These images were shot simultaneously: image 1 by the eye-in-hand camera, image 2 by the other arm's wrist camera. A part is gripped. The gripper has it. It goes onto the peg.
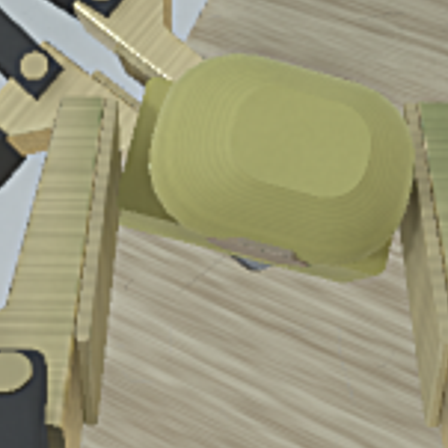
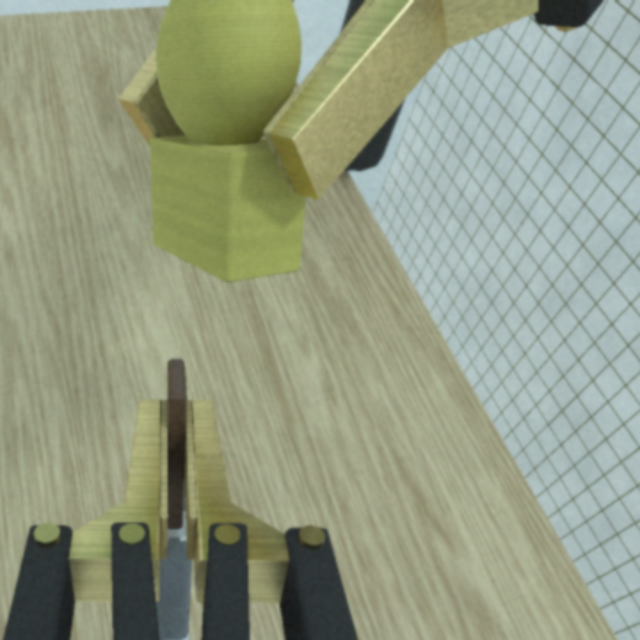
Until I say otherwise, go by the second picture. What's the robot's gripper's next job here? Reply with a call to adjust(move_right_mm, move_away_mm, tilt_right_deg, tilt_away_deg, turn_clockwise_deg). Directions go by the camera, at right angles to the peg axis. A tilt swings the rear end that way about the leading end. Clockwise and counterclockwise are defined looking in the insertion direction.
adjust(-8.2, 3.1, 2, 0, 25)
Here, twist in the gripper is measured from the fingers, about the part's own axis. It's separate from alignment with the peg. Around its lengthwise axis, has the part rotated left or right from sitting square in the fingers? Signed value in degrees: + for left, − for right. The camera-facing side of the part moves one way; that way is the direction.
14
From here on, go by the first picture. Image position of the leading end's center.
[245, 196]
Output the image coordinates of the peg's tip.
[279, 185]
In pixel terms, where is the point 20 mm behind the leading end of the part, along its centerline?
[265, 177]
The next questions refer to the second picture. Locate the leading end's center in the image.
[220, 256]
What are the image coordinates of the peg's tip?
[176, 374]
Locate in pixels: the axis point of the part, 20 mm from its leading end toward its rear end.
[223, 146]
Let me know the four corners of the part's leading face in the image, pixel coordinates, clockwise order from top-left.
[151, 244], [216, 235], [302, 271], [225, 283]
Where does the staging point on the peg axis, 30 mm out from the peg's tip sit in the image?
[180, 238]
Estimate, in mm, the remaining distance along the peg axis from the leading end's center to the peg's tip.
27 mm
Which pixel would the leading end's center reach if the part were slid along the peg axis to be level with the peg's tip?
[213, 381]
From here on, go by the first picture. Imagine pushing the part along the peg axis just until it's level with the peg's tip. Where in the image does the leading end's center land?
[228, 211]
